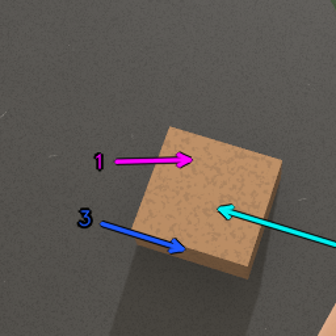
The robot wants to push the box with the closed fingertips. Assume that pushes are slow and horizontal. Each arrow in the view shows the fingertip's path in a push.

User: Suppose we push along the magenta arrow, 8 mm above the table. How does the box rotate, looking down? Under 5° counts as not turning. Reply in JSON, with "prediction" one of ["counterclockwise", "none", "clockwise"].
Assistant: {"prediction": "clockwise"}
